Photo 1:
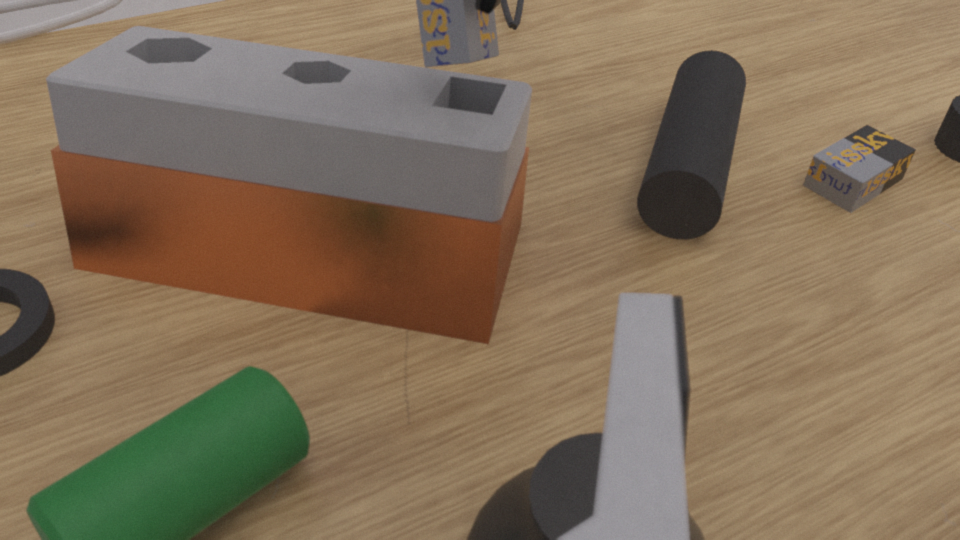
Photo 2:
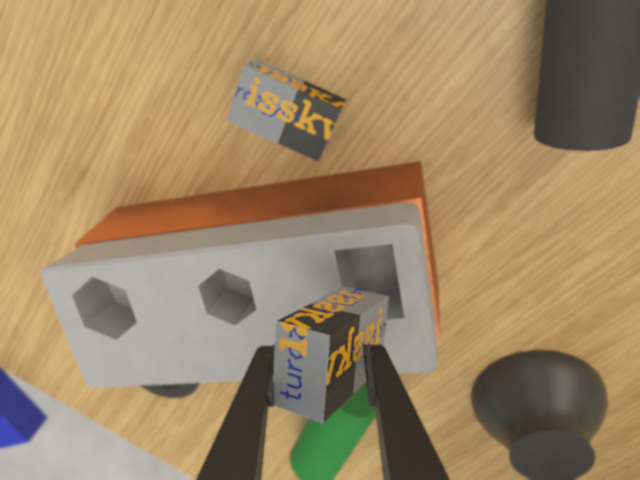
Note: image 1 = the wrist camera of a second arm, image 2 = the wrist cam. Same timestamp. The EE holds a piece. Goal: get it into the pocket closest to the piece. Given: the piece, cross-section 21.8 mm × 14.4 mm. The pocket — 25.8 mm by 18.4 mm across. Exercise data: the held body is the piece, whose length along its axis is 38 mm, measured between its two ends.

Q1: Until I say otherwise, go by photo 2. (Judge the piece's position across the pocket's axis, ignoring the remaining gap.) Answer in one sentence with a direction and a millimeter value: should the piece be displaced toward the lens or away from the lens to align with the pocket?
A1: It should be displaced 7.4 mm toward the lens.

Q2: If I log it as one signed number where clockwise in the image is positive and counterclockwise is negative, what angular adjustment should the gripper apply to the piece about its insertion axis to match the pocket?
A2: -12°

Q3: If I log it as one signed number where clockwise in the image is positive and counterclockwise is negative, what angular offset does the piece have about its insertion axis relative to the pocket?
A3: 12°

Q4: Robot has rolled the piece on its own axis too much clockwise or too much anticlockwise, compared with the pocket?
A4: clockwise

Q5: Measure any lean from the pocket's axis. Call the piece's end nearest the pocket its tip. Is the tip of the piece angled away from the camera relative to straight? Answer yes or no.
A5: yes

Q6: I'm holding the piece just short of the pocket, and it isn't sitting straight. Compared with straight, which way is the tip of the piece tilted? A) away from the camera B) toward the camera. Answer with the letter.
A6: A

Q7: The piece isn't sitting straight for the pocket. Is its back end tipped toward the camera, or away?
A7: Toward

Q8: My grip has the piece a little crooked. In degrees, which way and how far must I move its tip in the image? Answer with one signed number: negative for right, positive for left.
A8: 18°

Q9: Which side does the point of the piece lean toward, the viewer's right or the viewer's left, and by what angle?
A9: The viewer's right, 18°
